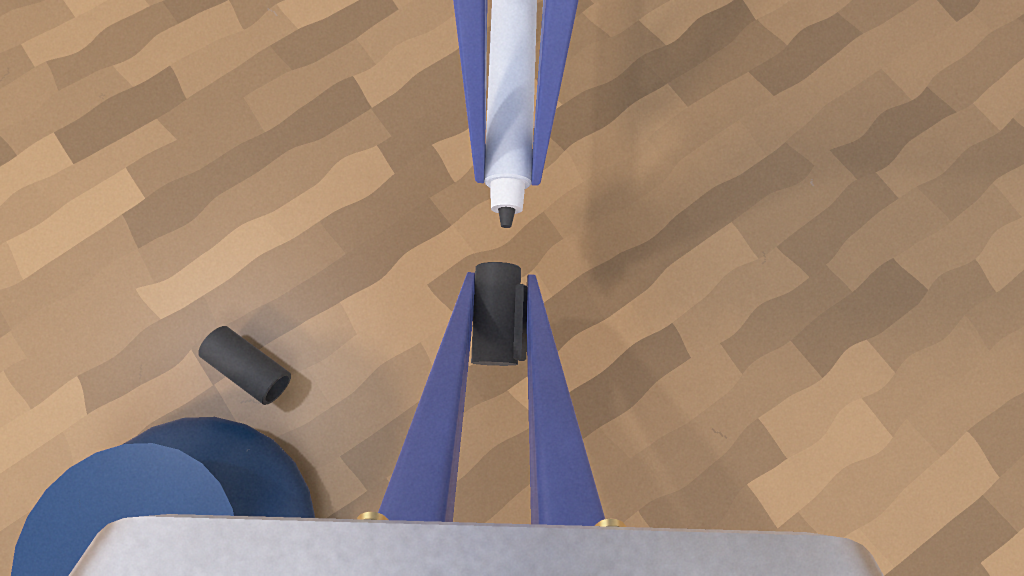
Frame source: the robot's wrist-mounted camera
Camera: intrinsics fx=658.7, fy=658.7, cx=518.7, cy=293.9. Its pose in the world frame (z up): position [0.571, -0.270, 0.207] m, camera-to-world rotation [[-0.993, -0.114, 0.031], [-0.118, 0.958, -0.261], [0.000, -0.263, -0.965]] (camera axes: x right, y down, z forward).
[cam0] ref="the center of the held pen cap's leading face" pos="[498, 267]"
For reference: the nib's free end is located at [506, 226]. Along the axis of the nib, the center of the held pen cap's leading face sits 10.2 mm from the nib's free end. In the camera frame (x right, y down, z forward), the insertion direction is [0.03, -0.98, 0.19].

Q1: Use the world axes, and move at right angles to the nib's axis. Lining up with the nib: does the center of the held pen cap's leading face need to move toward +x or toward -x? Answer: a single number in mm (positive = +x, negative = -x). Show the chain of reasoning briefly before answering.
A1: Move to the right ≈ 1.8 mm, along [-1.00, -0.09, -0.04]
Move further from the camera ≈ -8.0 mm, along [0.04, -0.08, -1.00]
x: 1.8 × -1.0 + -8.0 × 0.04 = -2.1 mm
So: -2.1

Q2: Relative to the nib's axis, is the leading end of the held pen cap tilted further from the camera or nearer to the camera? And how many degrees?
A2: 0°

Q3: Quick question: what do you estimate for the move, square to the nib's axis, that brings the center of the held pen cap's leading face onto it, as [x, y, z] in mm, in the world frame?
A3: [-2.2, 0.4, 7.9]

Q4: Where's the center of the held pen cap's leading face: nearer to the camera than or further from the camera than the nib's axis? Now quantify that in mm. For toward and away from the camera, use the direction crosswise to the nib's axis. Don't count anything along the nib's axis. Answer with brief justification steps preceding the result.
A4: Leading end at [498, 267], nib at [506, 226]
Gap along the axis ≈ 10.2 mm
Pushed straight on, it lands at [499, 233]
Its miss has a component of 7.6 px further from the camera
Scale that way ≈ 0.95 px/mm
Offset = 7.6 / 0.95 = 8.0 mm
So: 8.0 mm further

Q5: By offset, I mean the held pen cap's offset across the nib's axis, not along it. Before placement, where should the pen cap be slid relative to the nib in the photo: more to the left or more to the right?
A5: It should be slid more to the right.

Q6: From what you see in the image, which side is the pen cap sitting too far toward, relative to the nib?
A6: The left

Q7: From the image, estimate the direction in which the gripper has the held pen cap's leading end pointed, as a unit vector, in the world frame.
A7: [0.09, -0.99, 0.08]

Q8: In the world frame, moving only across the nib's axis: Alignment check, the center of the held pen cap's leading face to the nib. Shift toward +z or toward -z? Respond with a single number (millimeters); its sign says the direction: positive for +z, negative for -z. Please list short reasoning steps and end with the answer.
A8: Move to the right ≈ 1.8 mm, along [-1.00, -0.09, -0.04]
Move further from the camera ≈ -8.0 mm, along [0.04, -0.08, -1.00]
z: 1.8 × -0.04 + -8.0 × -1.0 = 7.9 mm
So: +7.9

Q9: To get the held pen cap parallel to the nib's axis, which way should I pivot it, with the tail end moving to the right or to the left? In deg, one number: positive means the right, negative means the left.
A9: 0

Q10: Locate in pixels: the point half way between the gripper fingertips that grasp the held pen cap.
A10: [501, 284]

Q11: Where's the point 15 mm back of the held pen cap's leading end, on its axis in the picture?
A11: [496, 317]

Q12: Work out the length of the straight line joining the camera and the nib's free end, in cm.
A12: 19.0 cm

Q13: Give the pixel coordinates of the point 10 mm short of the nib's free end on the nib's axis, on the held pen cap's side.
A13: [504, 260]

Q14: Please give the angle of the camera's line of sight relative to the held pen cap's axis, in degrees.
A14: 77

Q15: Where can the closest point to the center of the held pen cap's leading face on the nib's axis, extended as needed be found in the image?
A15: [504, 261]

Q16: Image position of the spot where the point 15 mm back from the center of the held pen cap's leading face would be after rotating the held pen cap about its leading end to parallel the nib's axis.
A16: [496, 317]
